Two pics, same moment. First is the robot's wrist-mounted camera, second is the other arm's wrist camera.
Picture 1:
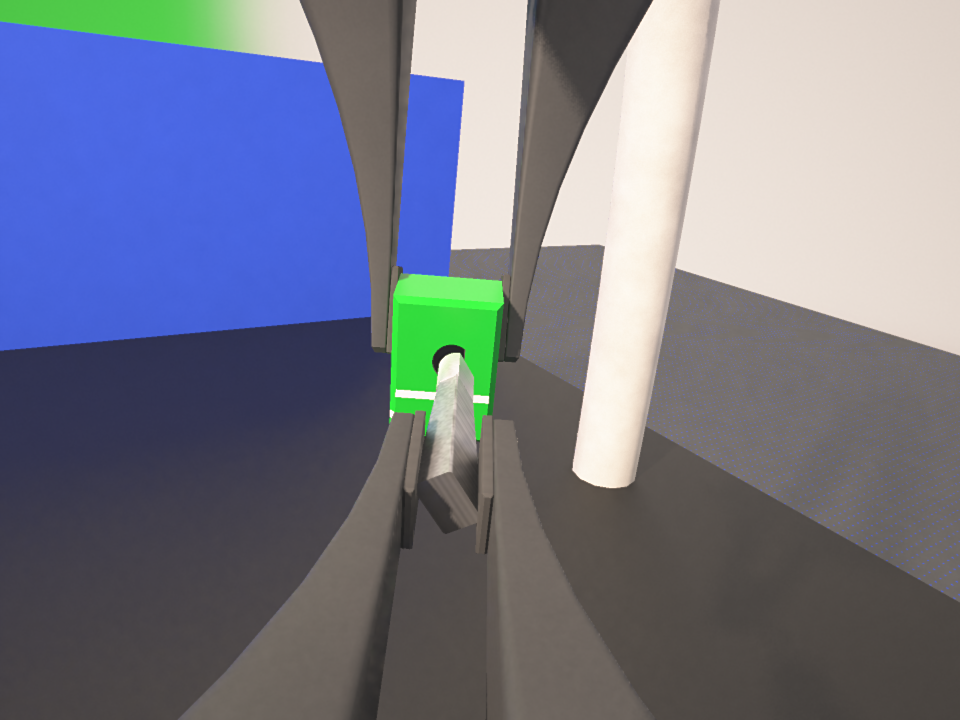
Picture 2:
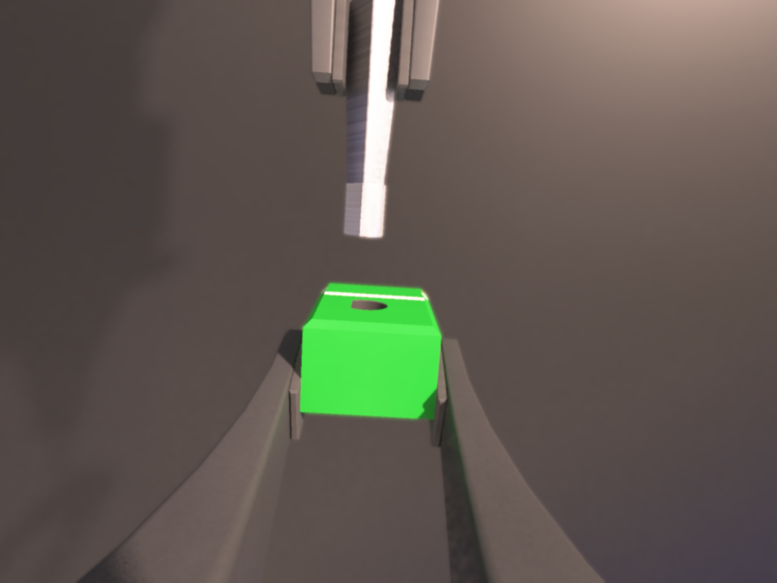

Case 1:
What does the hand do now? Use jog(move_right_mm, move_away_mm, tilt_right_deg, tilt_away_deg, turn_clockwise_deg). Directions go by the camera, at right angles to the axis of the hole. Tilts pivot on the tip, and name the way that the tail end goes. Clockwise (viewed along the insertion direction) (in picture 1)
jog(-1.2, 5.2, 0, -4, 31)
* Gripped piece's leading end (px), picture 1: (457, 368)
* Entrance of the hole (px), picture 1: (451, 362)
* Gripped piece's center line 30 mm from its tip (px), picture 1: (450, 466)
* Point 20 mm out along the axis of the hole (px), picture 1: (447, 408)
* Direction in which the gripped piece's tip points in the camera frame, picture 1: [0.01, -0.49, 0.87]
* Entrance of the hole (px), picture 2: (365, 304)
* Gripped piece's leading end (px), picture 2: (361, 235)
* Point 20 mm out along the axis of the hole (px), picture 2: (372, 197)
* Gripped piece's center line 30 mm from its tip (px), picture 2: (372, 55)
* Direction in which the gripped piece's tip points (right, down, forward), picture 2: [-0.07, 0.99, 0.13]
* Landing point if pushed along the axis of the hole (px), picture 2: (357, 311)
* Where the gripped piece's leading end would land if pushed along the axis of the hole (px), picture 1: (459, 340)
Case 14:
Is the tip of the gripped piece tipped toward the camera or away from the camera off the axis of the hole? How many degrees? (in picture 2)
Toward, 4.4°
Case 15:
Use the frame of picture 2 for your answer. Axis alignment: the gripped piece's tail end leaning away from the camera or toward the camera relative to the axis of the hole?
Away
